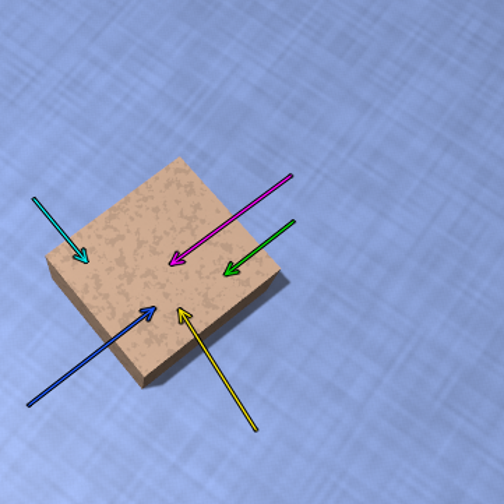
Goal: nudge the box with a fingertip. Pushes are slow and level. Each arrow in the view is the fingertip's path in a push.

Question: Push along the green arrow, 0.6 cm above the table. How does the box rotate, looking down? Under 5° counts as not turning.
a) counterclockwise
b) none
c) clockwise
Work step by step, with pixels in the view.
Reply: The push goes from (293, 221) to (225, 274).
In the view, it goes mostly left.
The center of mass is at (160, 273). Projected to the push's height, it's at (159, 280).
The push's line passes below the center of mass.
Pushing left, below the center of mass, turns it clockwise.
Answer: c
